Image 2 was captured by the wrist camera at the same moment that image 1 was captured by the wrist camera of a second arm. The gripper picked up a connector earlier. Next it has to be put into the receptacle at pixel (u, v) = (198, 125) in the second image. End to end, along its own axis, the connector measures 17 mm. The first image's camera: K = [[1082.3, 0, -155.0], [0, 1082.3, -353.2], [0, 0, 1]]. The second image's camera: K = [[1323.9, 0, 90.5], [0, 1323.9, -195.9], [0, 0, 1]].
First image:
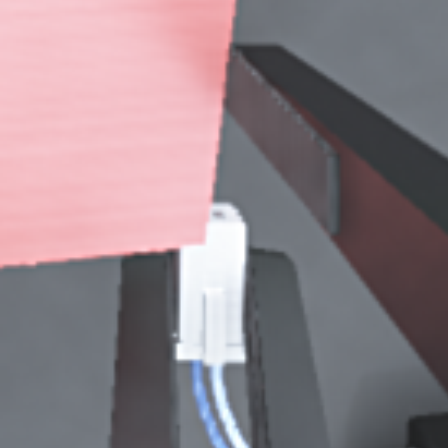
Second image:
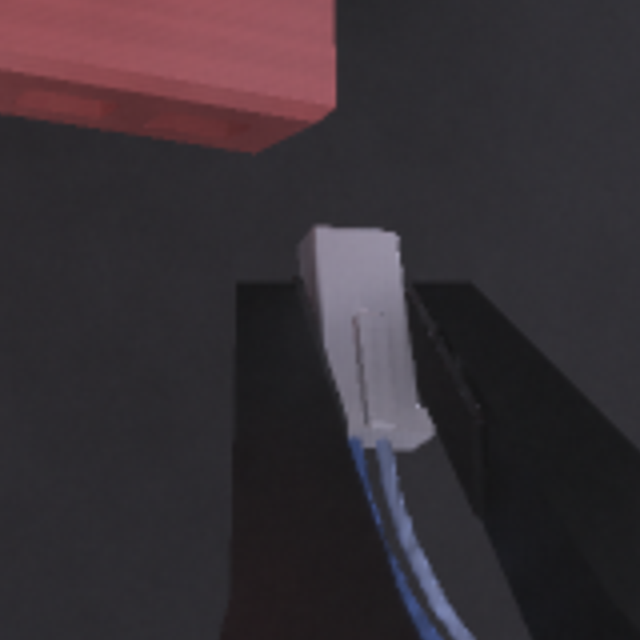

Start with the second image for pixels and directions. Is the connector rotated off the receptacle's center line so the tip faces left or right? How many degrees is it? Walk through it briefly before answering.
Tip at x=346, y=237
10 mm back along its center line: x=358, y=351
If it were straight, that would be at x=350, y=355
The difference has a component of 7.9 px right
At about 11.73 px/mm, that's 7.9 / 11.73 = 0.7 mm
Its back end leans asin(0.7 / 10) = 4° that way, so its tip points left
Answer: Left, 4 deg
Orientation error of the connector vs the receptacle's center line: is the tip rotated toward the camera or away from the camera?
Away
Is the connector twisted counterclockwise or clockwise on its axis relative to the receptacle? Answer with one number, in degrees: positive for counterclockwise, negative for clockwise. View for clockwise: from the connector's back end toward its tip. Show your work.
Across its tip, its midline runs from x=304, y=234 to x=388, y=240
Matched to the receptacle, that would run from x=307, y=231 to x=385, y=243
So it's rolled about 11° counterclockwise
Answer: 11
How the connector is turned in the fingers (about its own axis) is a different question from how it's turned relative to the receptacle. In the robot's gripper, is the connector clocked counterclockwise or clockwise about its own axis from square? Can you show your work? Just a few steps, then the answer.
Across its tip, its midline runs from x=304, y=234 to x=388, y=240
Square in the fingers, that would run from x=302, y=237 to x=390, y=237
So it's rolled about 12° clockwise
Answer: Clockwise
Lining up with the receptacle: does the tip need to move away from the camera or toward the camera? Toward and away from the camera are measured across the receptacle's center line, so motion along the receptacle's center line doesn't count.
Toward
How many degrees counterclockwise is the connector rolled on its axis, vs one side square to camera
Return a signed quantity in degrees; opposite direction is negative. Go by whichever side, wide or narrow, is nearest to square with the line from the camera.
-20
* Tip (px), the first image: x=208, y=213
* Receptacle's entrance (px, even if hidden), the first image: x=100, y=213
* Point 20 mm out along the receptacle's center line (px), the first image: x=86, y=357
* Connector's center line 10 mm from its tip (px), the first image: x=205, y=291
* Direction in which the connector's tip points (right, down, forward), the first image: [0.02, -1.00, -0.03]
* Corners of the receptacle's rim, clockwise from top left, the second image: x=143, y=125, x=166, y=111, x=255, y=125, x=229, y=139
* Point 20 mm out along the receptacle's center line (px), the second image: x=193, y=376
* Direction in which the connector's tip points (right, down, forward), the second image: [0.01, -0.78, 0.62]
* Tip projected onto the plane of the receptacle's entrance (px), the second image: x=344, y=167
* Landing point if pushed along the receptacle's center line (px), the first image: x=213, y=169
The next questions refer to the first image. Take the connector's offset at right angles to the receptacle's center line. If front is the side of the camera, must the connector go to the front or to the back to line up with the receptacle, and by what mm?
To the front, 13.3 mm.
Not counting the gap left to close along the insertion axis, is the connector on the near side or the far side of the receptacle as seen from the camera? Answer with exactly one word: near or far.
far
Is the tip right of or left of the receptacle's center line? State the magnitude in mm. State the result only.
Right, 12.3 mm
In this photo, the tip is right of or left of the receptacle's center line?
Right
